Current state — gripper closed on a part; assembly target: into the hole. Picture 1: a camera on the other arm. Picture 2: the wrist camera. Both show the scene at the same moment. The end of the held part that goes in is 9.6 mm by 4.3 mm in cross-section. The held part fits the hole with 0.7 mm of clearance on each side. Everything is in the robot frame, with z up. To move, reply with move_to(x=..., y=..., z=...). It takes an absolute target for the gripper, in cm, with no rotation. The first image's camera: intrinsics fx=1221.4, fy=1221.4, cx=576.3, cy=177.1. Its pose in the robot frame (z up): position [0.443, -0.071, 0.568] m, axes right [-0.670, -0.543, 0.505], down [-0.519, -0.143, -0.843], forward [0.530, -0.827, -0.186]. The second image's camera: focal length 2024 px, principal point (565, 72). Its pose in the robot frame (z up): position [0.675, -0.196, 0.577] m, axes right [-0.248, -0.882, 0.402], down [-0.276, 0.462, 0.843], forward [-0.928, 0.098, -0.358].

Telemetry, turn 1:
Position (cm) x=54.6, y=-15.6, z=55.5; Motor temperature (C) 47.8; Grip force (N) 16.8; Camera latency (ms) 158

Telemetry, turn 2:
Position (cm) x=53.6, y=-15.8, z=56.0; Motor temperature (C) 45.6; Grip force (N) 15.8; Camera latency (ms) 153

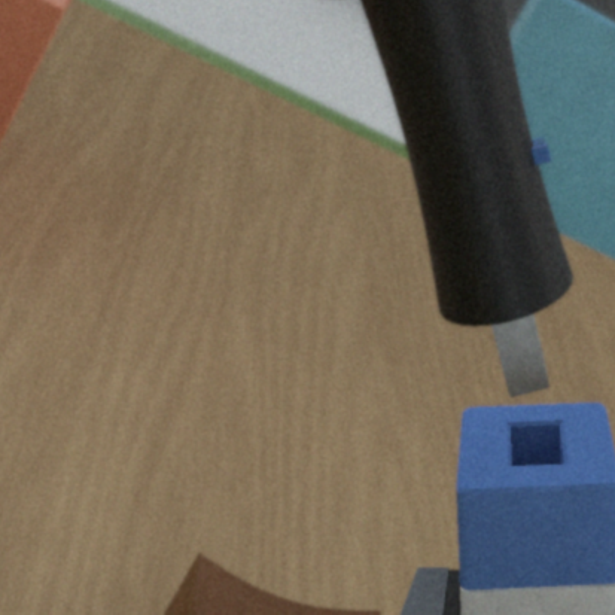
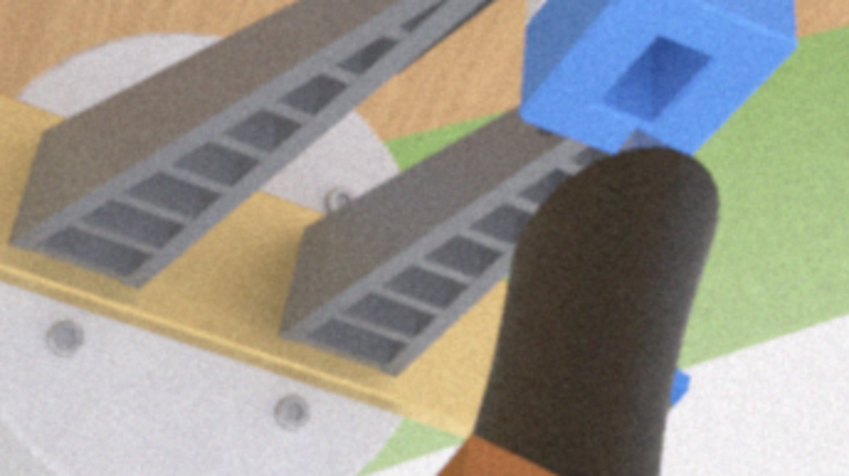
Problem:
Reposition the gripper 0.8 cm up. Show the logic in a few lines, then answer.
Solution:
Now at x=53.6, y=-15.8, z=56.0
Move by x=0.0, y=0.0, z=0.8
x: 53.6 + 0.0 = 53.6
y: -15.8 + 0.0 = -15.8
z: 56.0 + 0.8 = 56.8
Answer: move_to(x=53.6, y=-15.8, z=56.8)
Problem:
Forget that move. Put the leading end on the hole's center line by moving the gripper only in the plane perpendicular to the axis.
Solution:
move_to(x=53.7, y=-16.0, z=56.0)
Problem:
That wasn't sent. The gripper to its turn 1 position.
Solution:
move_to(x=54.6, y=-15.6, z=55.5)
